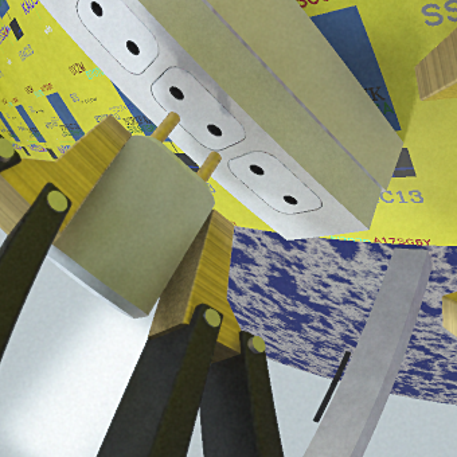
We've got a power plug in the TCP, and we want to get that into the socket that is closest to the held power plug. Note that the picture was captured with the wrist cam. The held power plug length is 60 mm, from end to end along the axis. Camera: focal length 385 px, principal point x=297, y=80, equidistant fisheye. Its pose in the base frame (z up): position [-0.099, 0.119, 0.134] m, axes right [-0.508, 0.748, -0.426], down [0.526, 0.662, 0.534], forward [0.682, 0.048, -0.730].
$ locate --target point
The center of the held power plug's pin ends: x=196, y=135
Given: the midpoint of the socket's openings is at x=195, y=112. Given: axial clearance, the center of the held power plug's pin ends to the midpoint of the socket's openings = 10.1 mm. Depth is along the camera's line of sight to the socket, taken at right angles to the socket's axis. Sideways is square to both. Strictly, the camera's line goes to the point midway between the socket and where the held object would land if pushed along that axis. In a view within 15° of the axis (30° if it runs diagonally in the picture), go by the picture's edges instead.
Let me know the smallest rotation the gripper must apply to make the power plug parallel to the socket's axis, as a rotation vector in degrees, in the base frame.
[0, 1, 0]
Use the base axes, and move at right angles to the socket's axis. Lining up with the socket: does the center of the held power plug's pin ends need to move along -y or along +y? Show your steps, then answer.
Move right ≈ -5.1 mm, along [0.03, 0.99, -0.10]
Move farther from the camera ≈ 4.7 mm, along [1.00, -0.03, -0.02]
y: -5.1 × 0.99 + 4.7 × -0.03 = -5.2 mm
Answer: -y
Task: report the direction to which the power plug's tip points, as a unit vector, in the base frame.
[0.00, -0.10, -1.00]
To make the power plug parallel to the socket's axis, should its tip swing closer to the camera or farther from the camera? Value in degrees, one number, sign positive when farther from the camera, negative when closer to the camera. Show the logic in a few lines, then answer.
If it were straight, the power plug would be seen about 60° from end-on
It's seen about 59° from end-on
Its rear end leans 60 - 59 = 1° closer to the camera, so its tip points farther from the camera
Answer: -1
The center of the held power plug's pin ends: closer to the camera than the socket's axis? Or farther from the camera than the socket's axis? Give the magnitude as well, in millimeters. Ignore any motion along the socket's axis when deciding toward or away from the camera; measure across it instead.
4.7 mm closer
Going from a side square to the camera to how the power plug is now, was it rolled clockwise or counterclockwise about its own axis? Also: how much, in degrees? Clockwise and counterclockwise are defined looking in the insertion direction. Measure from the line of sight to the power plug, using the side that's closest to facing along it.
13 degrees clockwise
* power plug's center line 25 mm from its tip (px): x=154, y=193
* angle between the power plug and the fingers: 27 degrees
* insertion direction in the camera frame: [0.36, -0.61, 0.71]
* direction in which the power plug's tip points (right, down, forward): [0.35, -0.60, 0.72]
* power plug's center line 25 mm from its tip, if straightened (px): x=154, y=193
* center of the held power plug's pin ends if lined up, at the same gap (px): x=180, y=131
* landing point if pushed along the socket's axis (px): x=211, y=115
